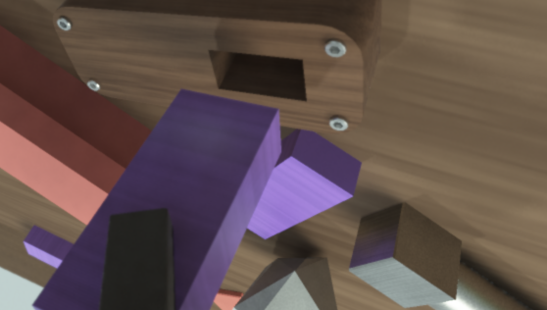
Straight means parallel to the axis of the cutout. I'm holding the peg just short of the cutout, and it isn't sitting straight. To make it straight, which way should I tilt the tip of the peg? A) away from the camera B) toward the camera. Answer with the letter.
B

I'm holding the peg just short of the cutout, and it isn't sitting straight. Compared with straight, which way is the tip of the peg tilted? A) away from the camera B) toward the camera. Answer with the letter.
A

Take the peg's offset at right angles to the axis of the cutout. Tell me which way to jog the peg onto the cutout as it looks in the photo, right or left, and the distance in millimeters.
Right, 1 millimeter

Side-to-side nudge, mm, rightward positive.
1 mm

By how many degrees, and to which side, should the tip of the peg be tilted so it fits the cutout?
3° to the left

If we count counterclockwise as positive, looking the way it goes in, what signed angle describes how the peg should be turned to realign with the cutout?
2°

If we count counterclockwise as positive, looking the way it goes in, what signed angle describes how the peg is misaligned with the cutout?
-2°

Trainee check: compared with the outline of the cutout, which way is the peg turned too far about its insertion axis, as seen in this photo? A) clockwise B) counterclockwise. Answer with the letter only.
A
